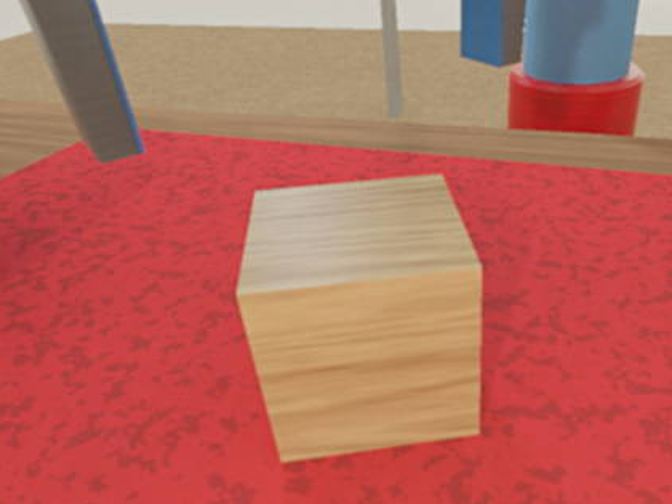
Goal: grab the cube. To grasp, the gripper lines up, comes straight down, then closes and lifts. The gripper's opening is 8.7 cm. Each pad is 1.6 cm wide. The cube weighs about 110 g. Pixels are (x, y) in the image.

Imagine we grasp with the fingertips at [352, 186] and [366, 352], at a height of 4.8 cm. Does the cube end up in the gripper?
Yes
